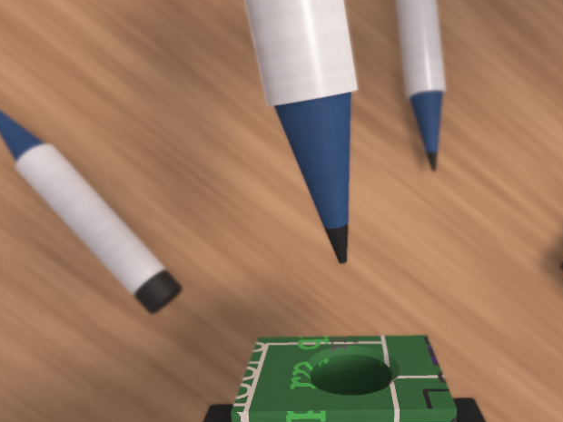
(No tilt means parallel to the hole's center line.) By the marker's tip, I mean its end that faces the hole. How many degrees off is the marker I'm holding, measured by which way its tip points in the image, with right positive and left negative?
9°

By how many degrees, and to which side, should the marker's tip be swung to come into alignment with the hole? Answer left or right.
9 degrees, left

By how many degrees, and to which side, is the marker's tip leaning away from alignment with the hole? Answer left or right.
9 degrees, right

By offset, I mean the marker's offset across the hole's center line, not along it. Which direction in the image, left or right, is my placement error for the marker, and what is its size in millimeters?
Left, 1.3 mm

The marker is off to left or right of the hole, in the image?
Left

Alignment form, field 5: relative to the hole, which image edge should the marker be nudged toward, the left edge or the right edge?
Right edge

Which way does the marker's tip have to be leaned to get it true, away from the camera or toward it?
Toward

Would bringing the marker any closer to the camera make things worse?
Yes
